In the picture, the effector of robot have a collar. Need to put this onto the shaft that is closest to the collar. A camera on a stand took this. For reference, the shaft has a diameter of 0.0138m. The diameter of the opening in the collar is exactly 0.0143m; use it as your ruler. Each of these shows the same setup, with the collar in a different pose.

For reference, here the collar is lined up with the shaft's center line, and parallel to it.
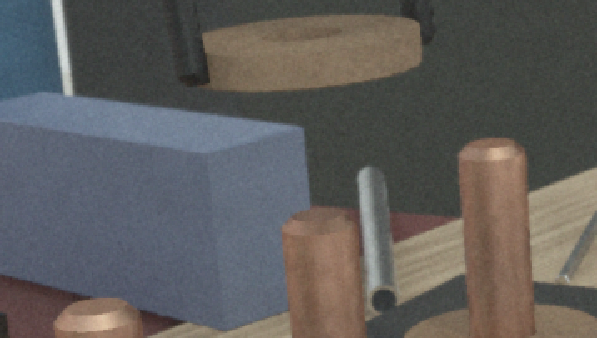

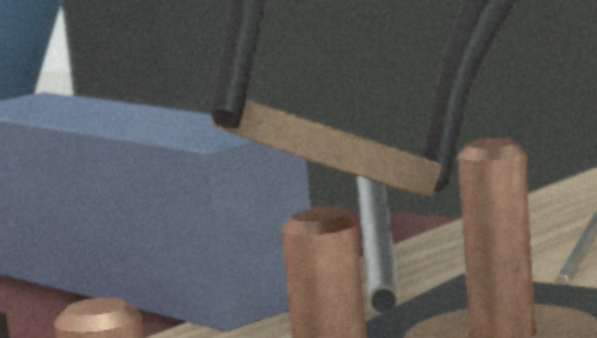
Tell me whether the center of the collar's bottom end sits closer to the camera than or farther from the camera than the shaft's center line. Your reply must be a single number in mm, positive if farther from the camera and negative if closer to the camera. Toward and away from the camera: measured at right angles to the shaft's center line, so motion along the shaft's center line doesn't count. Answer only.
2.4

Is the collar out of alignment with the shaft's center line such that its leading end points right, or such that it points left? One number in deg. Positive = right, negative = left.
-23

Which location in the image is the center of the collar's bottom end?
(322, 161)

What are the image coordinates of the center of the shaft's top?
(318, 214)

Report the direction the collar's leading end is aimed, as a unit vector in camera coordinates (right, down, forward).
[-0.31, 0.94, 0.12]

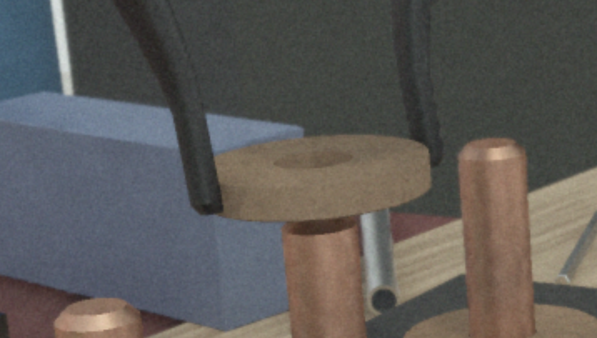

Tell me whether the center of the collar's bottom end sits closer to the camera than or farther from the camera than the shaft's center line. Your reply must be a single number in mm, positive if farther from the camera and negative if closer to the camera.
-0.1

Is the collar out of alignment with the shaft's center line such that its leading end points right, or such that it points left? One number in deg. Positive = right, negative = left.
0

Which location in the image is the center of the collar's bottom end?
(316, 193)

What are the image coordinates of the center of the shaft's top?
(318, 214)

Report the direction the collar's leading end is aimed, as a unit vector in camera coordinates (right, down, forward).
[0.08, 0.94, 0.32]

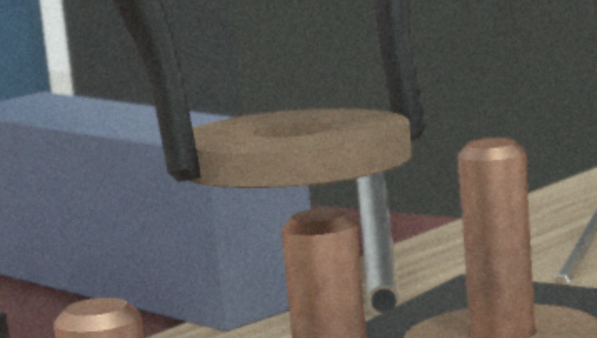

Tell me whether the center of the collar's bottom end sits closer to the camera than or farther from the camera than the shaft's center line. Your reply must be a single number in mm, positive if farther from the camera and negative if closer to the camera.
-1.8

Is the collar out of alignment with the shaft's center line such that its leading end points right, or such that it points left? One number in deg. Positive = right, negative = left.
-1

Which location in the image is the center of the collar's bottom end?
(295, 163)

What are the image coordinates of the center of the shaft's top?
(318, 214)

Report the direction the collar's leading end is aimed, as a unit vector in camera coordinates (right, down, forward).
[0.07, 0.95, 0.30]

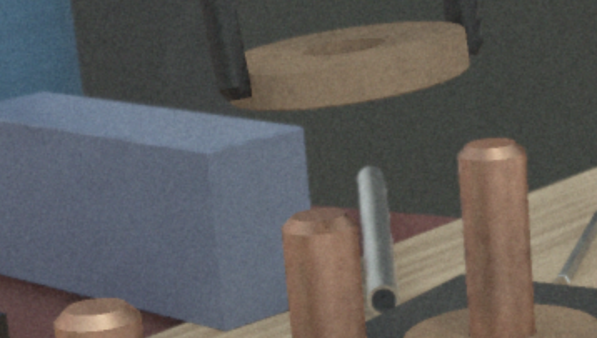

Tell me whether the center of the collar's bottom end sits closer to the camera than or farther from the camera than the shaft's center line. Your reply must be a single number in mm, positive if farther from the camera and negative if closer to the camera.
-12.1

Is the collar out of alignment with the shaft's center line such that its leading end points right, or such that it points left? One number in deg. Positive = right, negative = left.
4

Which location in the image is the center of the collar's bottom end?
(349, 82)

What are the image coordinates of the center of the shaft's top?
(318, 214)

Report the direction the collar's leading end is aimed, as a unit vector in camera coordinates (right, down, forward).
[0.15, 0.94, 0.32]

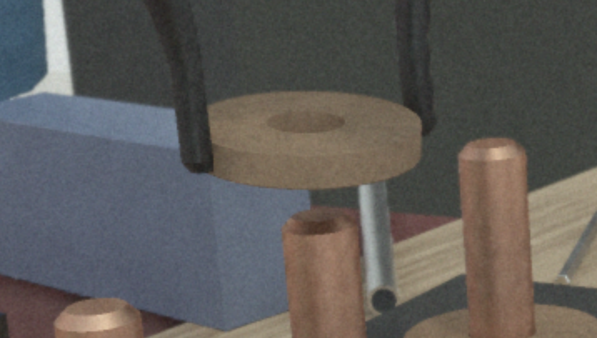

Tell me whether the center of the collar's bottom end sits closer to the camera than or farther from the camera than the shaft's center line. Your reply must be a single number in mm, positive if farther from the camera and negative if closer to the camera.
3.2

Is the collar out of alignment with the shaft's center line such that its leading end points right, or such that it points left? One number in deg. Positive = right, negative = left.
-5

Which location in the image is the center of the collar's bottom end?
(305, 154)

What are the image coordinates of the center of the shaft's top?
(318, 214)

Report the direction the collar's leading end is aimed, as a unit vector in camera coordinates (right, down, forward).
[-0.01, 0.92, 0.40]

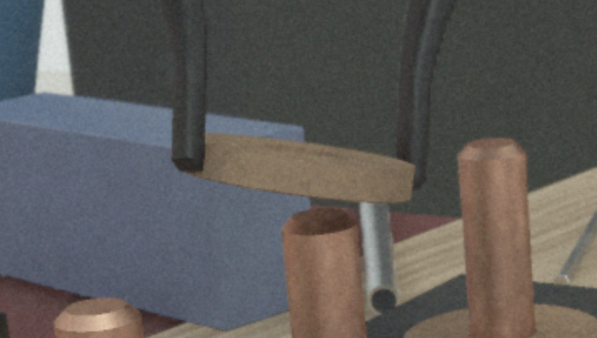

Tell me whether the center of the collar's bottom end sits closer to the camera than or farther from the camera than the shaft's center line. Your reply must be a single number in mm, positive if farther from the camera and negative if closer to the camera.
-2.3

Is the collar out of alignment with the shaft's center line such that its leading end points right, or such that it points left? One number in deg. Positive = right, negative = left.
-13

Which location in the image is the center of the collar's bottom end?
(294, 184)

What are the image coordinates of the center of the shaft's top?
(318, 214)

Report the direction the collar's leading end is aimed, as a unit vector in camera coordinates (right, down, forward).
[-0.14, 0.97, 0.19]

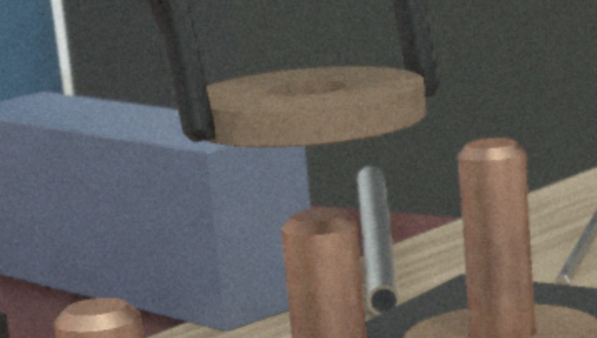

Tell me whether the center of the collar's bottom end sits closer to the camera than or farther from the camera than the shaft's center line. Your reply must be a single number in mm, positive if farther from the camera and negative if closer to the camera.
0.1

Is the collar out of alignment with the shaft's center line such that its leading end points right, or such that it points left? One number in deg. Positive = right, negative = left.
0

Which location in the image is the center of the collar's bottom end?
(309, 122)

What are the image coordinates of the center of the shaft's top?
(318, 214)

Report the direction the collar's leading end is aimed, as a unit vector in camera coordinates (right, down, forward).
[0.07, 0.94, 0.32]
